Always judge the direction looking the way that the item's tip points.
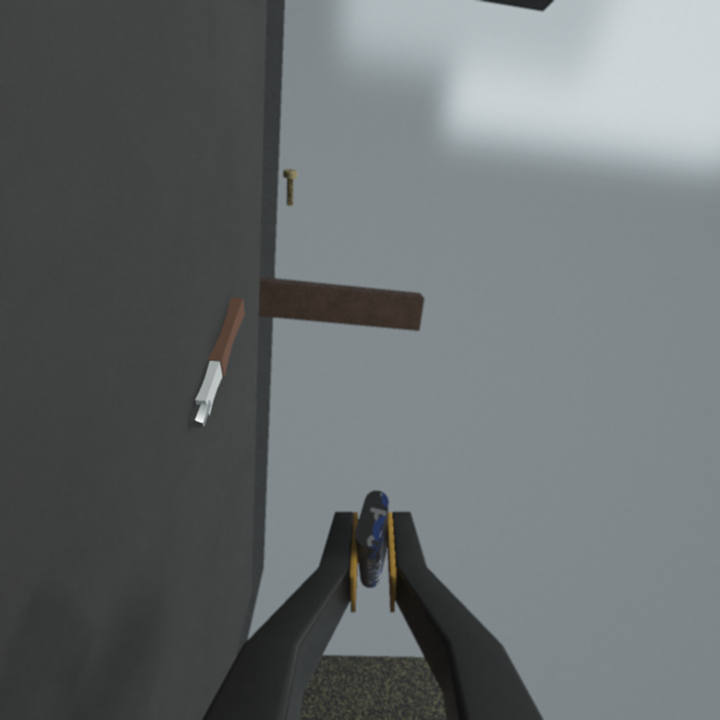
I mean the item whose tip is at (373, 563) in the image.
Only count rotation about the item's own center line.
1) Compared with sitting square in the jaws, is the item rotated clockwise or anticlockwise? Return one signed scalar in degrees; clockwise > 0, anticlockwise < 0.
15
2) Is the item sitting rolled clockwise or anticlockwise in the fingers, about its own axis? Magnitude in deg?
clockwise, 15 degrees
